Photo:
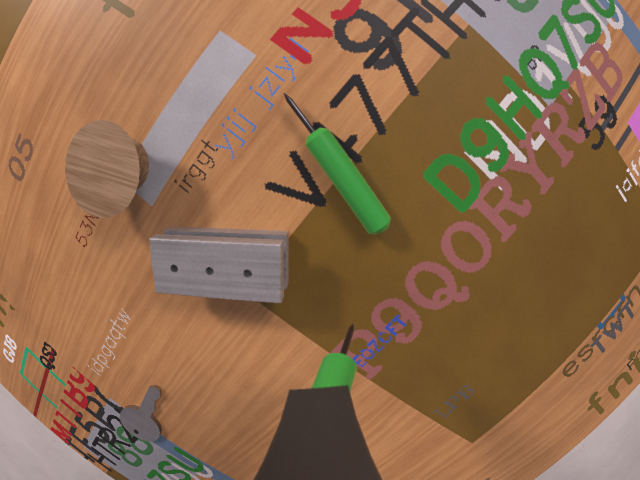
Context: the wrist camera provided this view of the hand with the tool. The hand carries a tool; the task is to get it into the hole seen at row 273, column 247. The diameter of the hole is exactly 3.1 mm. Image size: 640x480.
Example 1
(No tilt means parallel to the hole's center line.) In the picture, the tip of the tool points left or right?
right

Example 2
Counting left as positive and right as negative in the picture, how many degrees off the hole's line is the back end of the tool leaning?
9.9°

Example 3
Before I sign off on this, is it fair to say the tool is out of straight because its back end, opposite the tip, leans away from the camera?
Yes

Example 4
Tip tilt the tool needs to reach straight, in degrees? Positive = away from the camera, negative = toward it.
+12.2°

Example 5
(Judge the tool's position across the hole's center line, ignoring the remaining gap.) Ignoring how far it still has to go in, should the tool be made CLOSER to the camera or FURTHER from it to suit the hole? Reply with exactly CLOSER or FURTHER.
CLOSER

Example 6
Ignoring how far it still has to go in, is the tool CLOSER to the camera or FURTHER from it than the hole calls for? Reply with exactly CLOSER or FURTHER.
FURTHER

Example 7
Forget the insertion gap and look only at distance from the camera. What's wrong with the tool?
Too far from the camera.

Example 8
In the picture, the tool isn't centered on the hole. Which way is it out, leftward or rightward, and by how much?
Rightward, 38.1 mm
